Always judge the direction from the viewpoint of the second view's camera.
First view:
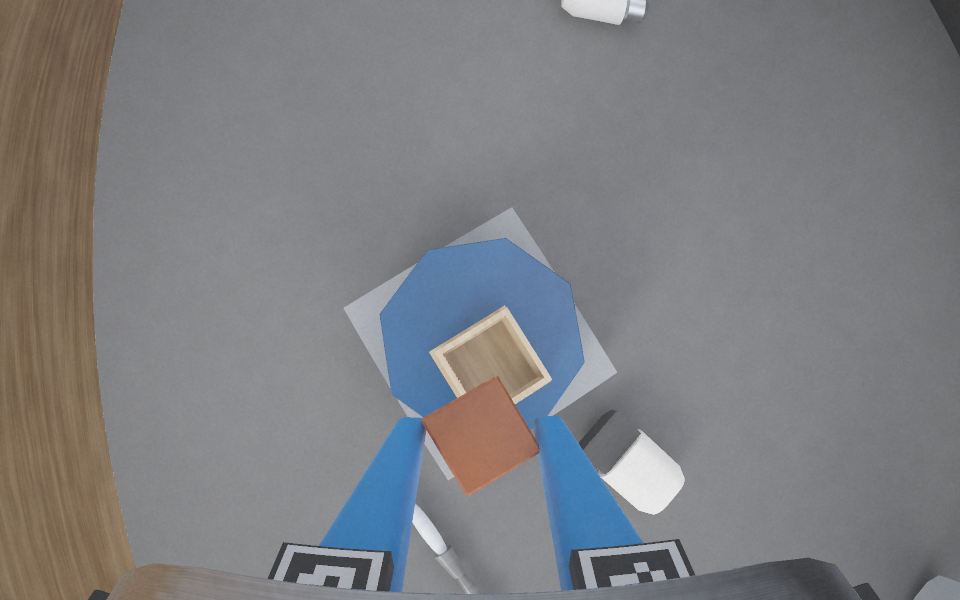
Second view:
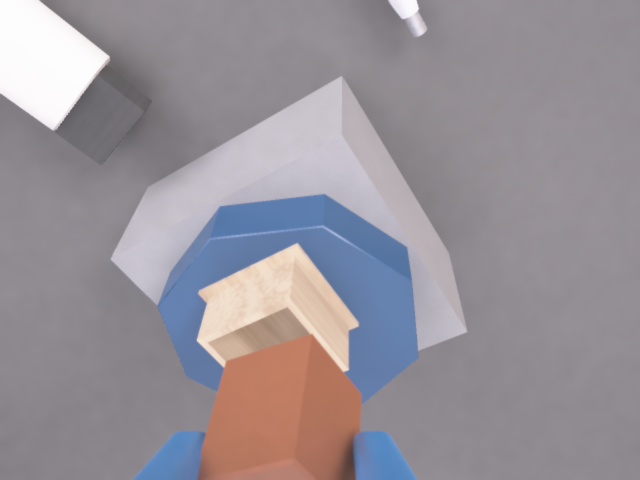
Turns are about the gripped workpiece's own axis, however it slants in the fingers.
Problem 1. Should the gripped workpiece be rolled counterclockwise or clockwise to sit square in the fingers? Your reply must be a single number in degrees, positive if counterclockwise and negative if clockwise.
-30

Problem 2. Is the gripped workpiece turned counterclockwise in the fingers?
yes

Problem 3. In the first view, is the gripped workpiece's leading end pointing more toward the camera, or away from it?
away
